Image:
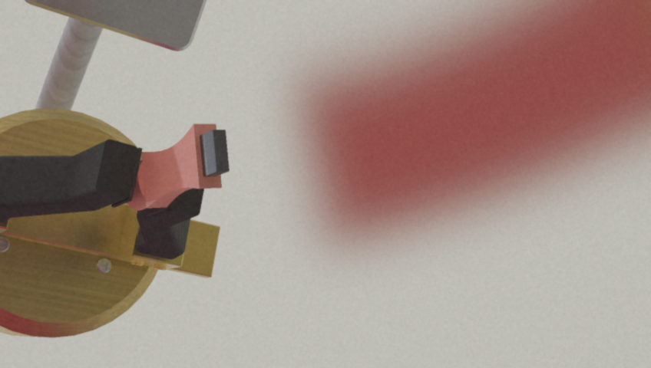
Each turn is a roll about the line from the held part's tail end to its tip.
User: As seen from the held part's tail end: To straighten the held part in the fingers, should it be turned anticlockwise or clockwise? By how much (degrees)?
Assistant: 16.1 degrees anticlockwise

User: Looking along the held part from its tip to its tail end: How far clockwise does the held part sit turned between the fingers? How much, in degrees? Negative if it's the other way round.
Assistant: -16.1
